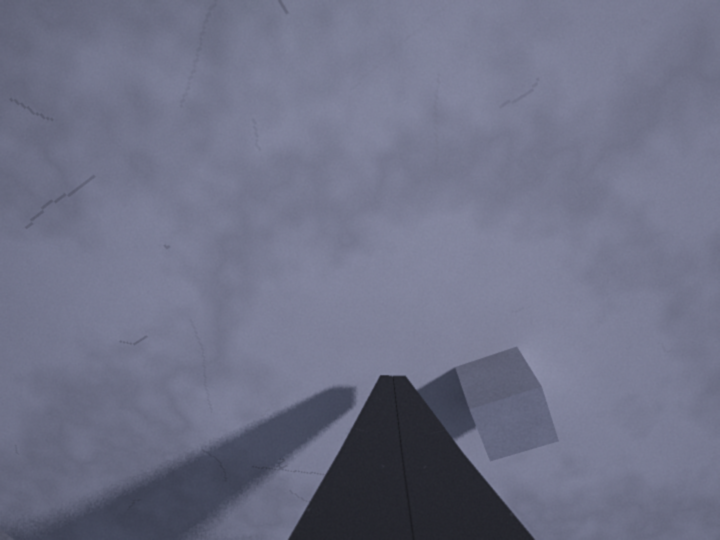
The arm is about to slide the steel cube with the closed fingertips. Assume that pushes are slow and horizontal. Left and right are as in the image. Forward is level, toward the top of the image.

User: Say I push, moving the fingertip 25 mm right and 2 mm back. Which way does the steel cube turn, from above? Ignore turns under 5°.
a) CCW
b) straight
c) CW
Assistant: c

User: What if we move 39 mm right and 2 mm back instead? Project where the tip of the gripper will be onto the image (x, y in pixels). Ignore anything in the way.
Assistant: [522, 391]

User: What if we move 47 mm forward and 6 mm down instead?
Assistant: [395, 228]

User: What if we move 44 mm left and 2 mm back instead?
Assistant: [246, 388]

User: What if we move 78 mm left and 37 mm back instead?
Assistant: [158, 474]

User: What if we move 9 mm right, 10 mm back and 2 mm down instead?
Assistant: [419, 407]
